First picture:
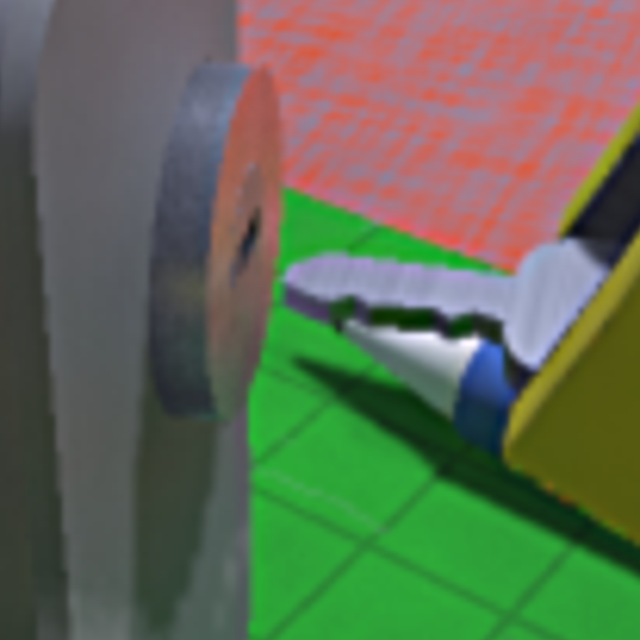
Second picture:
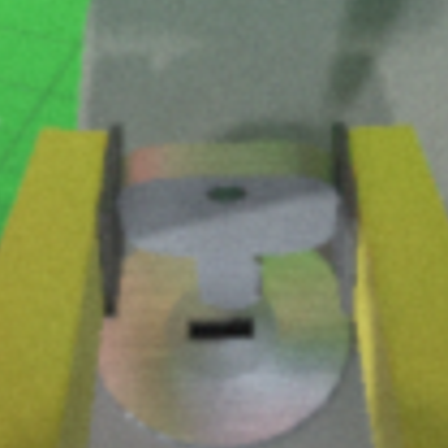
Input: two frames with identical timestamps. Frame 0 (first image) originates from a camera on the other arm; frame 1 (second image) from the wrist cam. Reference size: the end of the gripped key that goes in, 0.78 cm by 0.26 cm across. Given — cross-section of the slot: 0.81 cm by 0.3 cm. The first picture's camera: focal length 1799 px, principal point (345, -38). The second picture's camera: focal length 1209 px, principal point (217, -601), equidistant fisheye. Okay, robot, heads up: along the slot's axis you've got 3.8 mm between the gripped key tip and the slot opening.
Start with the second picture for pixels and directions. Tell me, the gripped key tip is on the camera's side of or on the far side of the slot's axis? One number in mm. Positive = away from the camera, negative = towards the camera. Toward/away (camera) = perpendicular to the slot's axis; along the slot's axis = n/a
2.4

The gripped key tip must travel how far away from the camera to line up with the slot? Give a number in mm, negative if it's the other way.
-2.4

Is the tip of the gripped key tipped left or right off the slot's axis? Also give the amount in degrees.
3° left

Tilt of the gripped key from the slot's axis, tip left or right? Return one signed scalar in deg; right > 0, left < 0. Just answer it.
-3
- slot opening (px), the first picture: (248, 241)
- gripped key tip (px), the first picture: (285, 285)
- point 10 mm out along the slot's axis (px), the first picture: (358, 251)
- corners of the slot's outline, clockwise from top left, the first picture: (257, 203), (258, 231), (238, 280), (238, 251)
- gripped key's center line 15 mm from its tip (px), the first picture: (452, 306)
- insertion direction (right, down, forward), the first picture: [-0.99, -0.07, 0.15]
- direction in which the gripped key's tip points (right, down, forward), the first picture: [-0.98, -0.09, 0.20]
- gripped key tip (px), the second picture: (235, 299)
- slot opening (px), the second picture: (221, 329)
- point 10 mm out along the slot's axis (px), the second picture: (213, 305)
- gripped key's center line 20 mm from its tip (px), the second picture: (230, 241)
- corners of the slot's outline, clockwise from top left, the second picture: (187, 319), (254, 317), (255, 339), (187, 341)
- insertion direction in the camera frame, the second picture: [0.08, 0.87, 0.48]
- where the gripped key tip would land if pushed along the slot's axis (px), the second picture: (237, 308)
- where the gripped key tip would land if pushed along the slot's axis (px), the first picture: (244, 281)

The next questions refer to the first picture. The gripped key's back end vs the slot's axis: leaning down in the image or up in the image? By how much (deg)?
2° down
